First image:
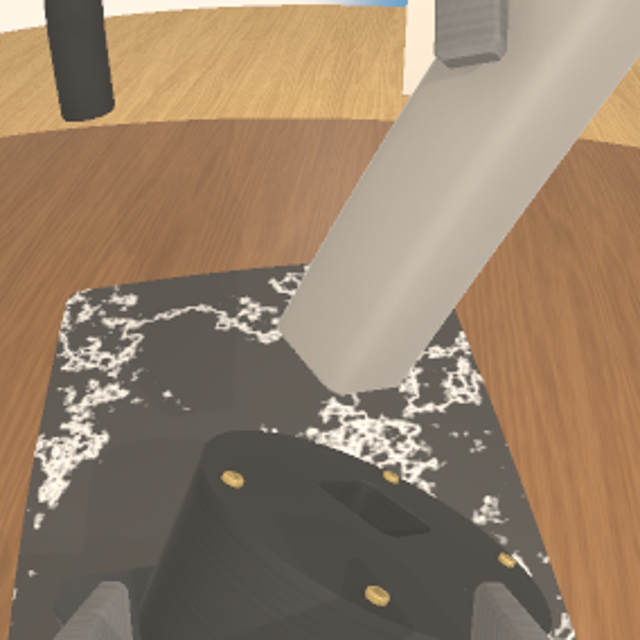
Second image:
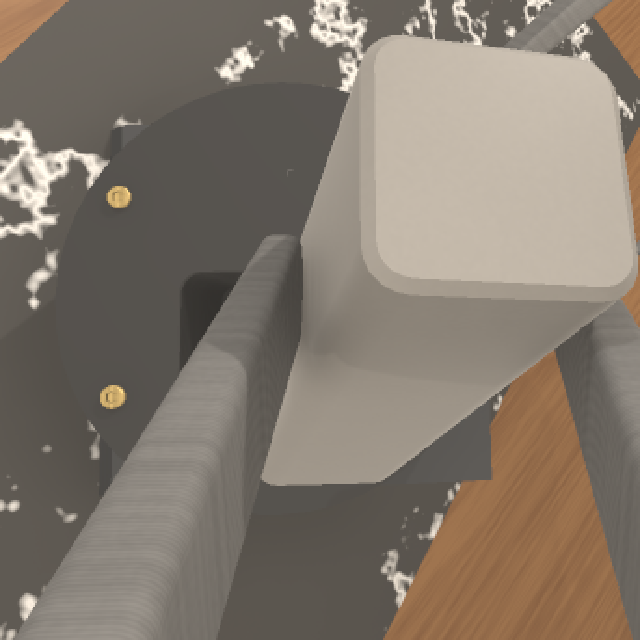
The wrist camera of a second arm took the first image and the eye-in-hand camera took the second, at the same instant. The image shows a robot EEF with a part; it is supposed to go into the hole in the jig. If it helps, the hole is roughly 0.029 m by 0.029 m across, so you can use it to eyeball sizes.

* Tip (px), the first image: [337, 356]
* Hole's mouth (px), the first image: [376, 506]
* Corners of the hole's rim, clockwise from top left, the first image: [312, 480], [366, 479], [436, 530], [388, 537]
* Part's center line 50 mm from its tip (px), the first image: [438, 201]
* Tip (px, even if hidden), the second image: [326, 414]
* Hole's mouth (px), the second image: [240, 331]
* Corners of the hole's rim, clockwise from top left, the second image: [181, 273], [300, 270], [300, 388], [178, 393]
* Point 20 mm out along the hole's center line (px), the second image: [223, 329]
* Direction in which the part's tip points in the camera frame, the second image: [-0.32, 0.41, 0.85]
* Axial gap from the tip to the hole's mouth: 36 mm
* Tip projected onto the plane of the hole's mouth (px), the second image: [341, 404]
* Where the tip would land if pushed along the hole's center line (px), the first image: [281, 473]

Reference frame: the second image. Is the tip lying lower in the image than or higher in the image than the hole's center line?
Lower

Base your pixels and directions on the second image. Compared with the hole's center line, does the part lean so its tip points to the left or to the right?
Left

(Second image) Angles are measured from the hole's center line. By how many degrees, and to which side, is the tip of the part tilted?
13° to the left

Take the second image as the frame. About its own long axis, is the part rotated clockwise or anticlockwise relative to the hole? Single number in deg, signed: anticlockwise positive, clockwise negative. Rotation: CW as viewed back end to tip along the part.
-1

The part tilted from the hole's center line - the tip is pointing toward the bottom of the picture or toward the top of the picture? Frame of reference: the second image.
Down

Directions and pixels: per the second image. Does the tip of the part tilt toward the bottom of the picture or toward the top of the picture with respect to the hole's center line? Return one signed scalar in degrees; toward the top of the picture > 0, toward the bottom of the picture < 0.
-16

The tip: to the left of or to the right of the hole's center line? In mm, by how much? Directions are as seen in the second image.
Right, 25 mm

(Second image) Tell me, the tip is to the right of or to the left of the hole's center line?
Right
